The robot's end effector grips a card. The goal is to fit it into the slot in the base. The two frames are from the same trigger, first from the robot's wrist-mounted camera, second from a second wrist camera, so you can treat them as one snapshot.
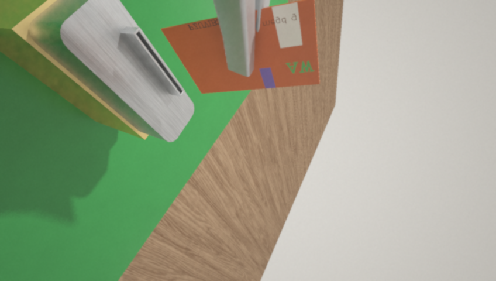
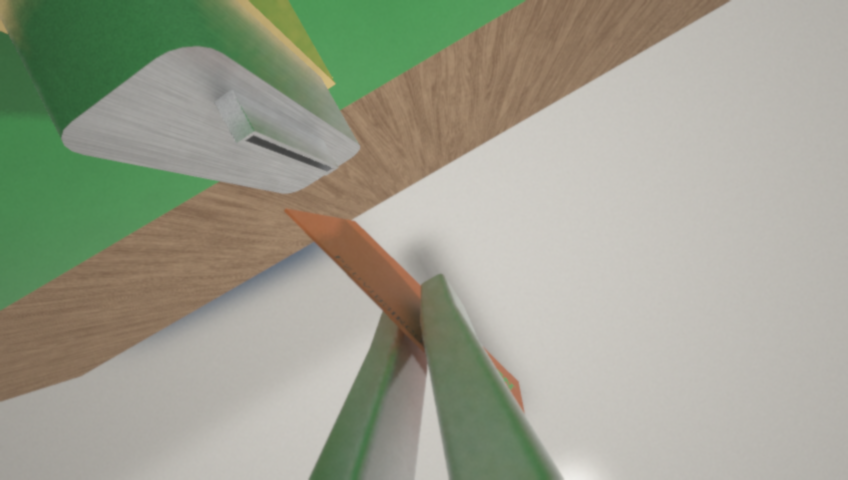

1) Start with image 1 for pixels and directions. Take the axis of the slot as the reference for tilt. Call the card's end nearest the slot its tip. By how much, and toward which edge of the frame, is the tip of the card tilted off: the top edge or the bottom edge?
13° toward the bottom edge
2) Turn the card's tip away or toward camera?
away
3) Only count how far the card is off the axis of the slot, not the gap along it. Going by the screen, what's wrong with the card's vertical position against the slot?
It's high
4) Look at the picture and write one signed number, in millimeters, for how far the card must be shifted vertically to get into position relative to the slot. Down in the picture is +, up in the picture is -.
+2.9 mm
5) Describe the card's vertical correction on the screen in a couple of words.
Move it down
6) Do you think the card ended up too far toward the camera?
Yes
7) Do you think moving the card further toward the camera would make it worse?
Yes
